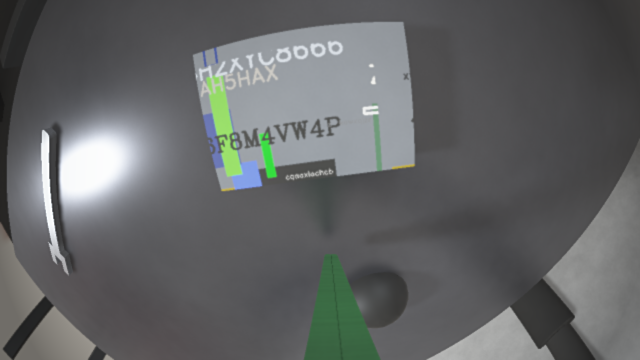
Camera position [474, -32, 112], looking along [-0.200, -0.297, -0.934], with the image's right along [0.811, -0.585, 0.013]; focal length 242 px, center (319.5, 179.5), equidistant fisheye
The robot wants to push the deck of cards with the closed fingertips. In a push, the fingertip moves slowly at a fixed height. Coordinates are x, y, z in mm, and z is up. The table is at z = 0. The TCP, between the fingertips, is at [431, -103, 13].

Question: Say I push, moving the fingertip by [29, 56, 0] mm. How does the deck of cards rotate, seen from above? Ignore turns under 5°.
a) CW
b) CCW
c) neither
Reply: c
